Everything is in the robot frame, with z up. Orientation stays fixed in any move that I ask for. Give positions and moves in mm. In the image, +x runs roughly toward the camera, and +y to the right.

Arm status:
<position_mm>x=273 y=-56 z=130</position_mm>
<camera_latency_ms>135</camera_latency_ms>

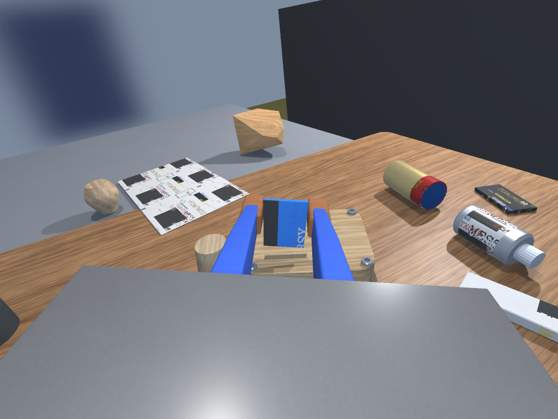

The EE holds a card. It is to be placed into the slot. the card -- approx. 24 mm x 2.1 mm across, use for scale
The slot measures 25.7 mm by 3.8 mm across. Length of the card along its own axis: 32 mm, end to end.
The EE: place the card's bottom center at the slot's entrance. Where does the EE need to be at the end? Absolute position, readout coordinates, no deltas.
x=273 y=-56 z=122
